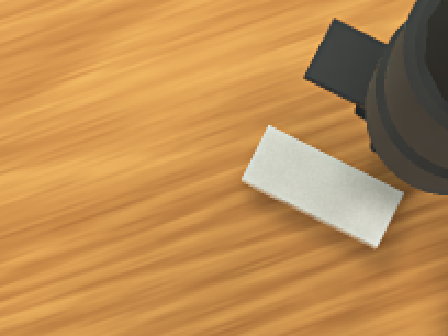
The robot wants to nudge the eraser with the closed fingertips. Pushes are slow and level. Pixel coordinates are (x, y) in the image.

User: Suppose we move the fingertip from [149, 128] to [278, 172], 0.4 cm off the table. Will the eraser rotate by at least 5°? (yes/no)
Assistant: no
